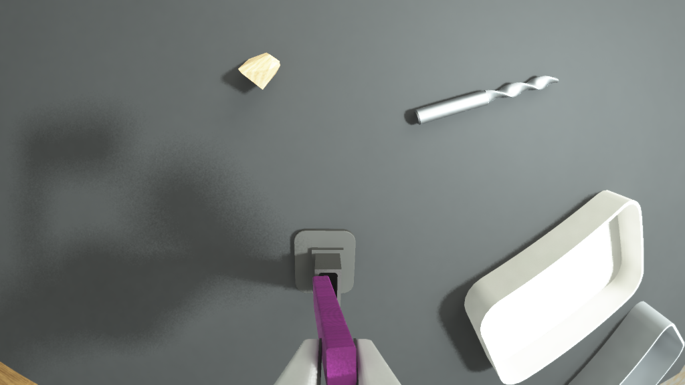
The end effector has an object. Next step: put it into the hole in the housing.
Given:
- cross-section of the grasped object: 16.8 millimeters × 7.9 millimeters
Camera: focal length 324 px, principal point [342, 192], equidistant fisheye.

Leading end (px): [321, 292]
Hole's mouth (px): [327, 288]
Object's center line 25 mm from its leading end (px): [325, 310]
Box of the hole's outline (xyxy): [318, 272, 337, 303]
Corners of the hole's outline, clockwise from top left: [318, 272], [337, 272], [336, 303], [318, 303]
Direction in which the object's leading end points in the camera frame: [-0.13, 0.00, 0.99]
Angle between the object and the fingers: 24°
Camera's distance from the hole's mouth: 16.3 cm
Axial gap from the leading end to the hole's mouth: 3.9 mm
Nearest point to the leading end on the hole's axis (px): [328, 292]
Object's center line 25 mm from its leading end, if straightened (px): [321, 323]
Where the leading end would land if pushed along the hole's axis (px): [321, 288]
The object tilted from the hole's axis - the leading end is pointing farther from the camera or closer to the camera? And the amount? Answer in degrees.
15° farther
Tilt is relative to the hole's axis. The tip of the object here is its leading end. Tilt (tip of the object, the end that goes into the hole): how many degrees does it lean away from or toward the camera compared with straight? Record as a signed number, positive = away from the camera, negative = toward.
15°
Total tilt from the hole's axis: 16°
